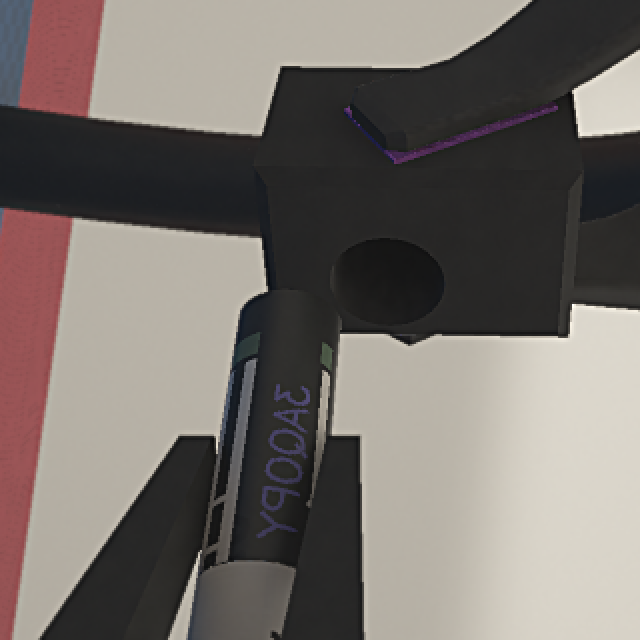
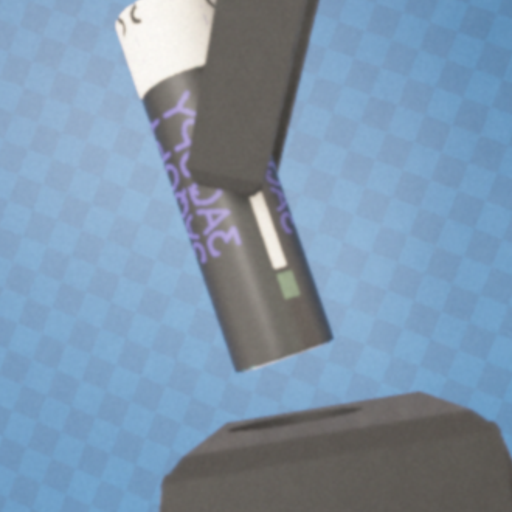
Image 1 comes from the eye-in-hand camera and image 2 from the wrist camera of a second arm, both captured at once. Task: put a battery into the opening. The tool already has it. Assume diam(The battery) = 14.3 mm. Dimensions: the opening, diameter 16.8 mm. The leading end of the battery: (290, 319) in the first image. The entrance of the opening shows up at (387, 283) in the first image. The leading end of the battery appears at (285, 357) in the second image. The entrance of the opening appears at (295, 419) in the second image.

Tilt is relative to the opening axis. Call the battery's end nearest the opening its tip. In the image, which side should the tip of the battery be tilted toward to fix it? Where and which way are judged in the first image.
Right
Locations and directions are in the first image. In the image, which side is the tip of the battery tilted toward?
Left
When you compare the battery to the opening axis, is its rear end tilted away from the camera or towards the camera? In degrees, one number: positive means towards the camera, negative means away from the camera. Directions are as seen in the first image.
-10
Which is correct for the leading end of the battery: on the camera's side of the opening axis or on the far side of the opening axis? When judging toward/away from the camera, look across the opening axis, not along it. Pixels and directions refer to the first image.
Far side
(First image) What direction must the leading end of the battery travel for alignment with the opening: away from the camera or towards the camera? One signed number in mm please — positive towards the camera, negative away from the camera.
+2.5
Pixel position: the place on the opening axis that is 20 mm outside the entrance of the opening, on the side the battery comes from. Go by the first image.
(377, 382)
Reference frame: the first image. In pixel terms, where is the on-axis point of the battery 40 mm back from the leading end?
(256, 594)
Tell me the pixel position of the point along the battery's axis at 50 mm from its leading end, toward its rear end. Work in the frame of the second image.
(166, 10)
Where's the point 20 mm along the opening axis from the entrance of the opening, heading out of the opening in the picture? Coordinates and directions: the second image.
(269, 256)
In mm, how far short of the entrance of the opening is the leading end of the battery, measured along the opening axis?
7.5 mm
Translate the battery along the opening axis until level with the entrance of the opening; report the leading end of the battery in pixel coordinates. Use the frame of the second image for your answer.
(294, 412)
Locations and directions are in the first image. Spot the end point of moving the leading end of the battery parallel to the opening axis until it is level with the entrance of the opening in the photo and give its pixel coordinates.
(297, 284)
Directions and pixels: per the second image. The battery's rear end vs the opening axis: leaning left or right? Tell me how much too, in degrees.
Left, 10°
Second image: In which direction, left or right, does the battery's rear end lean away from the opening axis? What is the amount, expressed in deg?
Left, 10°
